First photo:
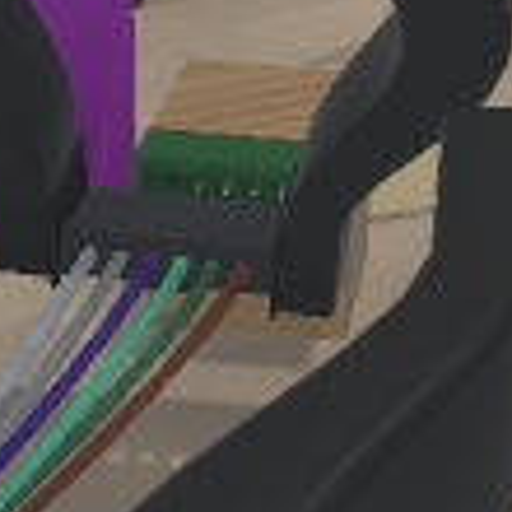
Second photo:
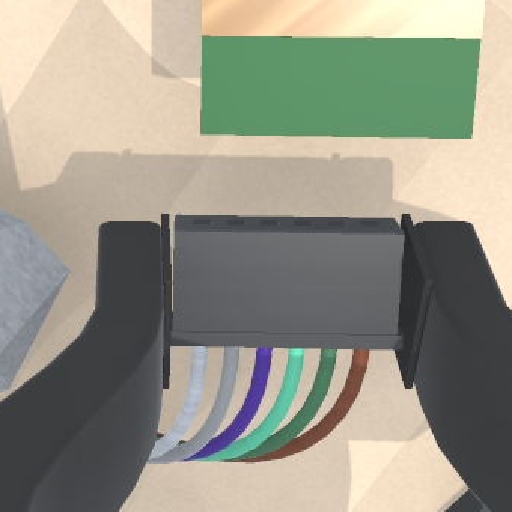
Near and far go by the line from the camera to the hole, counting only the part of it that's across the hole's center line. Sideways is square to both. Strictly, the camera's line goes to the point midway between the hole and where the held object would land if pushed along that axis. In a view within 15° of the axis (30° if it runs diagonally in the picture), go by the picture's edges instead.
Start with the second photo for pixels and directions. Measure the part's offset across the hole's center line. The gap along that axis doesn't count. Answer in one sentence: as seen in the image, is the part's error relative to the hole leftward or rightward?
Its error is leftward.

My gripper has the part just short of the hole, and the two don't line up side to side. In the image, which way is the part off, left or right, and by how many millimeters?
Left, 4.9 mm

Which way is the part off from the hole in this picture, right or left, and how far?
Left, 4.9 mm

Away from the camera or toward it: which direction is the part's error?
Toward the camera.

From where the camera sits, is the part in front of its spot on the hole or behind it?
in front

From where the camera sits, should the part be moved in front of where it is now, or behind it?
behind
